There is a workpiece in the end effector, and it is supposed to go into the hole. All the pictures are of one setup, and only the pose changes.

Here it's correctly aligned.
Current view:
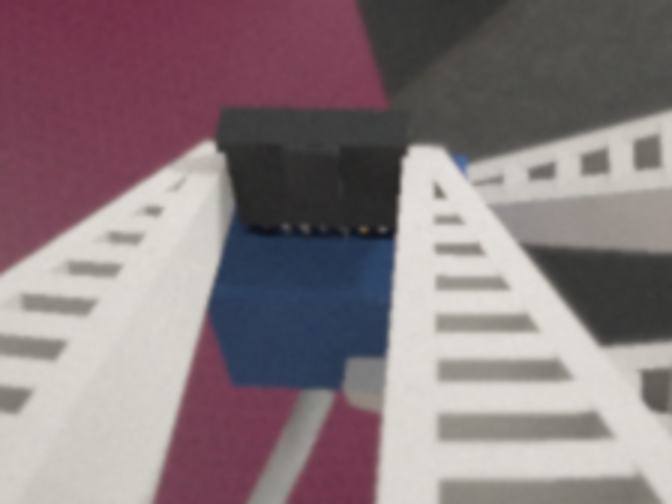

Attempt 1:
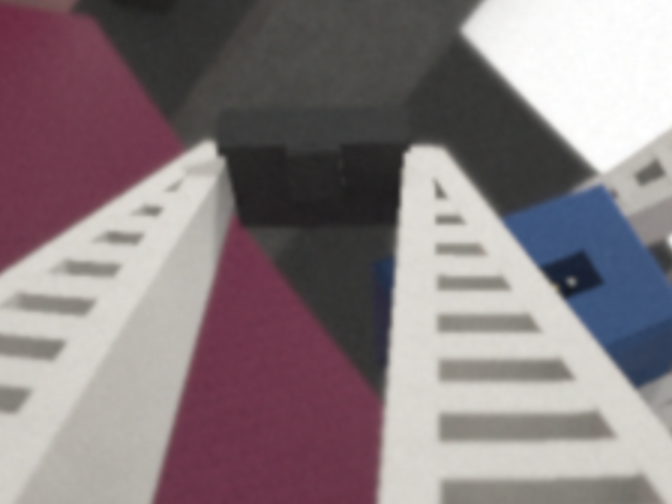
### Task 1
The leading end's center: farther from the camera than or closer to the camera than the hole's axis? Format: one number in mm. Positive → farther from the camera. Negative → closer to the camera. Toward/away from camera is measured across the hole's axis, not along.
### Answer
11.5
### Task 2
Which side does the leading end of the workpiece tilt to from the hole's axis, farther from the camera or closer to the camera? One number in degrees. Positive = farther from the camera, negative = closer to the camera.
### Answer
0.0
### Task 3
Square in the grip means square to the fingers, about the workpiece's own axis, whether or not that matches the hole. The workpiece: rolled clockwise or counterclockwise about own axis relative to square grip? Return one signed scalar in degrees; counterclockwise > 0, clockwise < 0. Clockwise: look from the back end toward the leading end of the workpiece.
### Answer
3.5

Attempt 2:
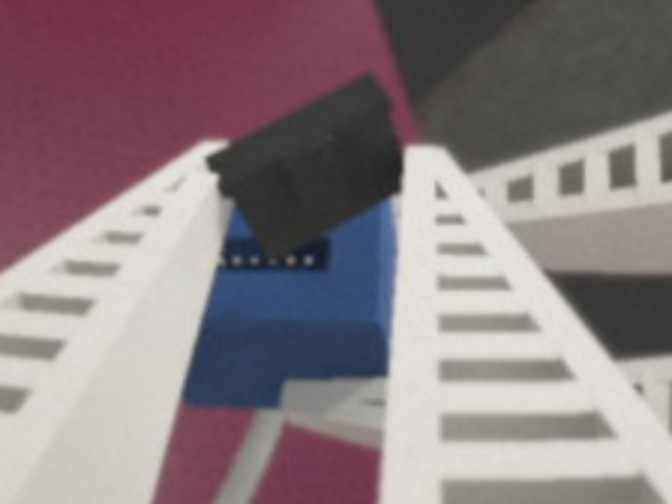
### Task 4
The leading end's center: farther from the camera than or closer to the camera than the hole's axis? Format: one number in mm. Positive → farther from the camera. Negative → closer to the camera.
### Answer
-4.6
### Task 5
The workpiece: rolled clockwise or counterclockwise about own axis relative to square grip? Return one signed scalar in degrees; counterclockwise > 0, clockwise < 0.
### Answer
27.8
